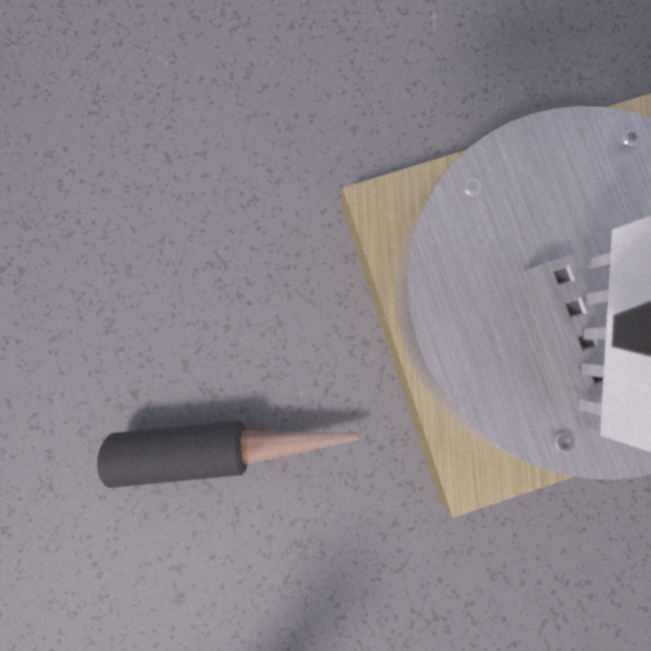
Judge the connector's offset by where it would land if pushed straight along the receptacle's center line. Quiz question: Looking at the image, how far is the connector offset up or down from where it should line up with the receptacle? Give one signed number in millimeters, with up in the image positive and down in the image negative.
+2 mm
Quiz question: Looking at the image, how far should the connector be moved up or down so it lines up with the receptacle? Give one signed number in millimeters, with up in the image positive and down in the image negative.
-2 mm
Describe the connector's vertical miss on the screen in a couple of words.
Too far up
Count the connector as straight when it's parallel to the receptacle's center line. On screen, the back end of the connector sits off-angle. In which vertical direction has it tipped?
Down
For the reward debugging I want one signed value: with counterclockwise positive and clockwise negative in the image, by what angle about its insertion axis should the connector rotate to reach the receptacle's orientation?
23°
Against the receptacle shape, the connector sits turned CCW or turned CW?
CW
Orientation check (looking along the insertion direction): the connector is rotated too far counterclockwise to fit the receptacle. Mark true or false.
False
